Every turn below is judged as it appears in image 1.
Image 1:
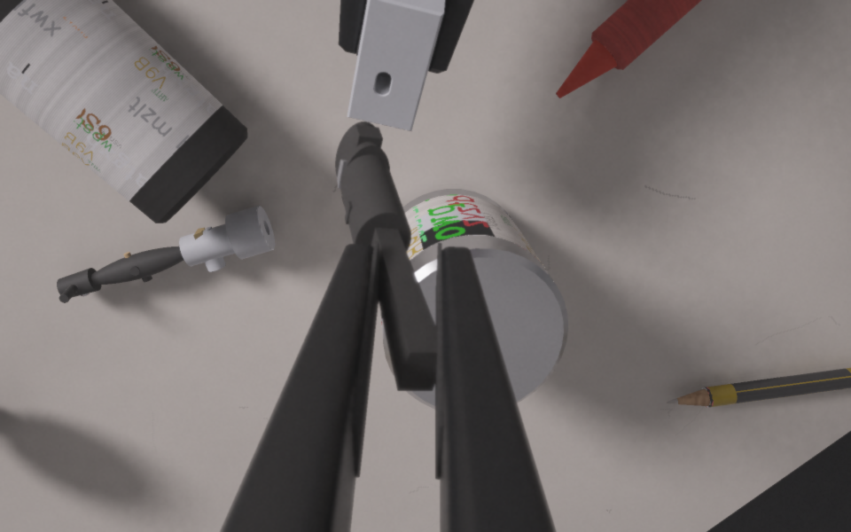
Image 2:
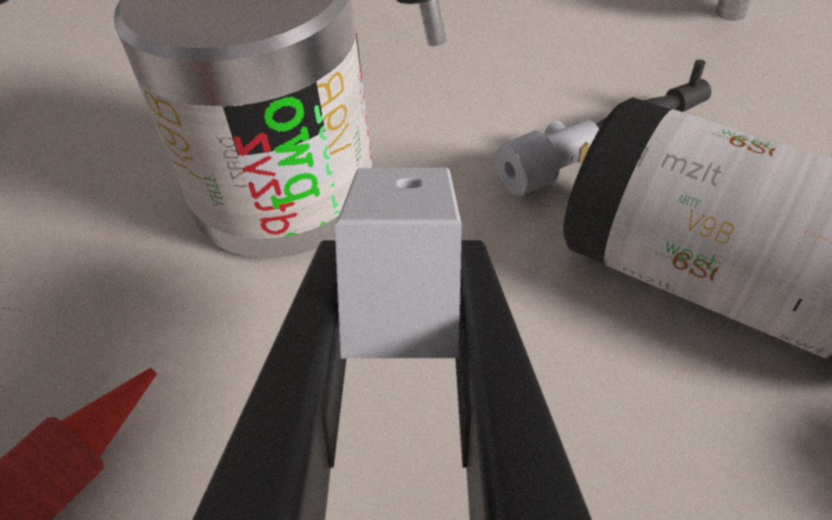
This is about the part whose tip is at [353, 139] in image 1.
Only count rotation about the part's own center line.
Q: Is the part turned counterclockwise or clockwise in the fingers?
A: clockwise

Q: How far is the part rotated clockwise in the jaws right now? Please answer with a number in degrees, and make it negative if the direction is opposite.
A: 13
